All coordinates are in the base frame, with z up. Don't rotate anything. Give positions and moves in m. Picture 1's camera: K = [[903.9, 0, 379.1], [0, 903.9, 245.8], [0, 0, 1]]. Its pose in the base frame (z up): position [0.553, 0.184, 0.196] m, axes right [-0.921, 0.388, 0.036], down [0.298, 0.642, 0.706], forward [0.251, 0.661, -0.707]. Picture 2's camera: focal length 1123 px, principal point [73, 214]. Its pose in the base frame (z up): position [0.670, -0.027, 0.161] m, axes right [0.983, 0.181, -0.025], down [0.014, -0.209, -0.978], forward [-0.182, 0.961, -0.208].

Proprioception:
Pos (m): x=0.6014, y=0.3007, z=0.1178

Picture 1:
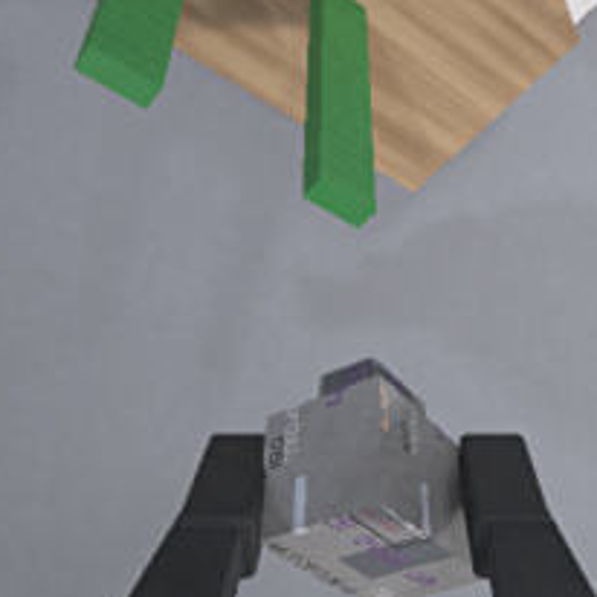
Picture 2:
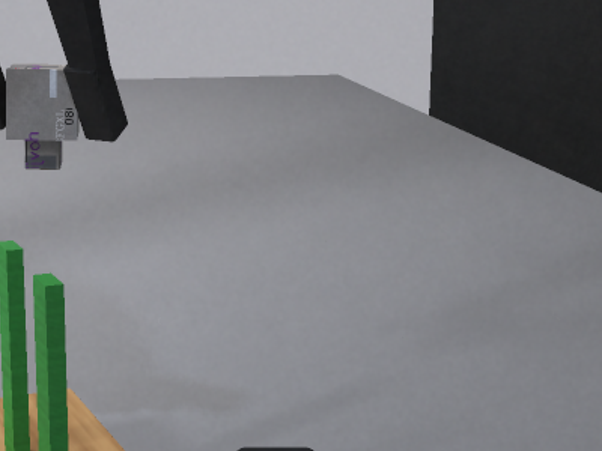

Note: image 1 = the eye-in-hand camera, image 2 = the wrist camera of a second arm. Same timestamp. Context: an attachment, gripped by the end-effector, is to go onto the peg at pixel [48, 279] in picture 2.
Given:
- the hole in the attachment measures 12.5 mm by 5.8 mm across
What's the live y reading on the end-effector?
0.3007
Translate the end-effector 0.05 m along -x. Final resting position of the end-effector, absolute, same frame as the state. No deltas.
x=0.5514, y=0.3007, z=0.1178
